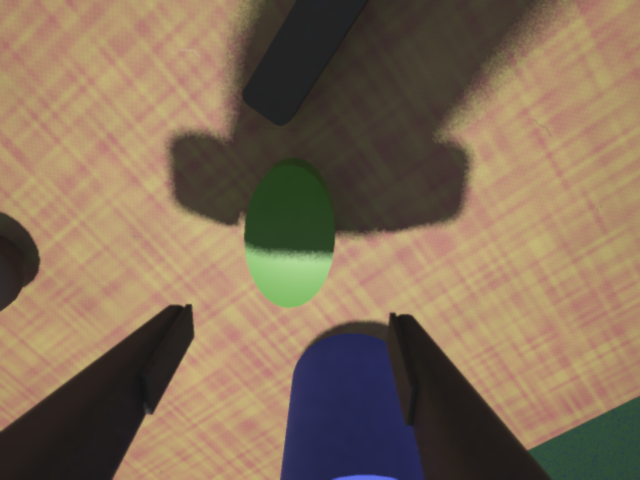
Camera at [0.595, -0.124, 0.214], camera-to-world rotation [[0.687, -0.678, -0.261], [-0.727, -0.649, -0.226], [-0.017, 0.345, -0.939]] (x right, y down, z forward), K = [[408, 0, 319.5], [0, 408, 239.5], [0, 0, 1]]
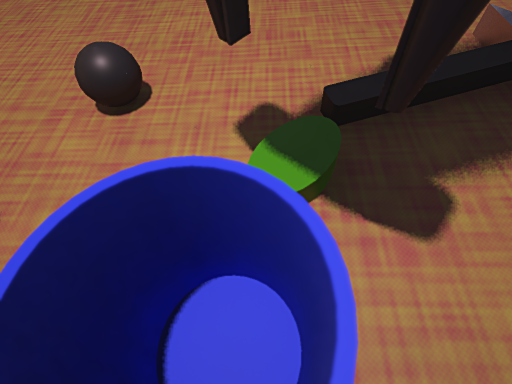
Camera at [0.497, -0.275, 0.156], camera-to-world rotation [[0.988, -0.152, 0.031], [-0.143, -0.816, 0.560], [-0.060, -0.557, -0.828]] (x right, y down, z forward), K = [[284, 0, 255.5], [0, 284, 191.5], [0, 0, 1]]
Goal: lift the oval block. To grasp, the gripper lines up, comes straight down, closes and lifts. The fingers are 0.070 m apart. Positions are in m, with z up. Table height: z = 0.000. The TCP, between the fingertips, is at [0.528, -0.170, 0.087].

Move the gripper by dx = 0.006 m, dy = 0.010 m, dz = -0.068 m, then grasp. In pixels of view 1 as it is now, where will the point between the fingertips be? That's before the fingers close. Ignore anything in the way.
[295, 233]

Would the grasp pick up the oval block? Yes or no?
Yes

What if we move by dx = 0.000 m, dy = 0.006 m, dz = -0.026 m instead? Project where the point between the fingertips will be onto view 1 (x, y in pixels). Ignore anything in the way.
[286, 282]

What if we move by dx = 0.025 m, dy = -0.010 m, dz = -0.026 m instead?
[355, 267]
